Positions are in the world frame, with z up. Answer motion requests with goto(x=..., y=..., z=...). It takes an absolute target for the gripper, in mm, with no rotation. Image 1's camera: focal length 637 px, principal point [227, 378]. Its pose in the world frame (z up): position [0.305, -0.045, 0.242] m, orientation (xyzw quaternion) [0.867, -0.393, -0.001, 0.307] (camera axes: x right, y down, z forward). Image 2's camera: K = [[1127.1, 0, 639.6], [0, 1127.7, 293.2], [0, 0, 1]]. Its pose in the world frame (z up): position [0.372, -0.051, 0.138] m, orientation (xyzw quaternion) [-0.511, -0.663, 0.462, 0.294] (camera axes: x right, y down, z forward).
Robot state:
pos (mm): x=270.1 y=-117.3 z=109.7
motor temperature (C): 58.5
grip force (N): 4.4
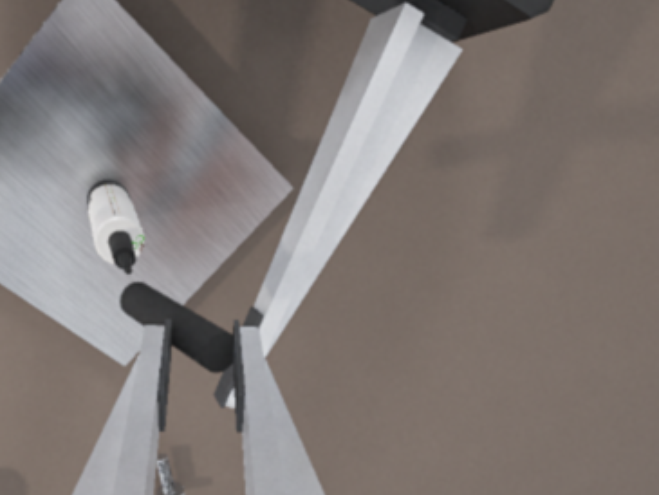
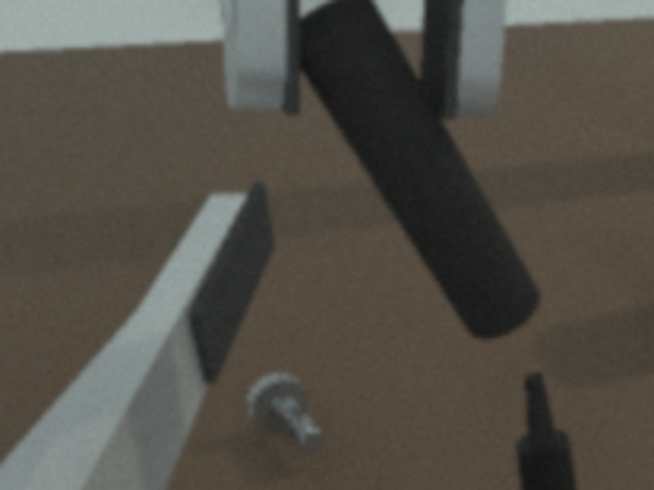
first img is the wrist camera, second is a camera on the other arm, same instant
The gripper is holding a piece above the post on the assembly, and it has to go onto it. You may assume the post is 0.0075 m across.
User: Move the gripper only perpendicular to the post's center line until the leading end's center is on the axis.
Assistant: goto(x=273.3, y=-113.0, z=109.7)

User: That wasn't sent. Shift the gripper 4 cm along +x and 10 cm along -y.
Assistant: goto(x=310.1, y=-217.3, z=109.7)
